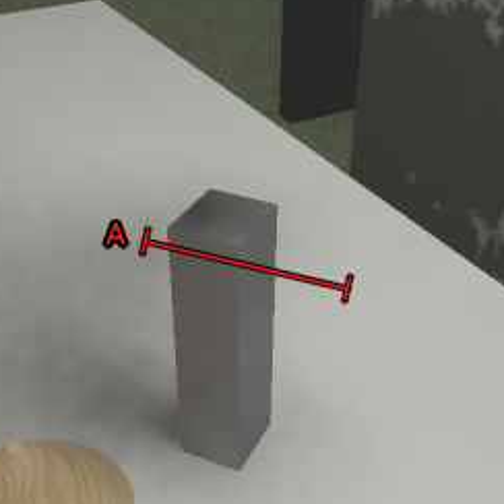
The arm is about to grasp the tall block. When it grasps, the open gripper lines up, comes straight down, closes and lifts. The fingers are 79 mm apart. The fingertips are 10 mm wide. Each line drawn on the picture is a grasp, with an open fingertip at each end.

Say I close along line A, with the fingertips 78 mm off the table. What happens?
It's held firmly, and lifts cleanly.
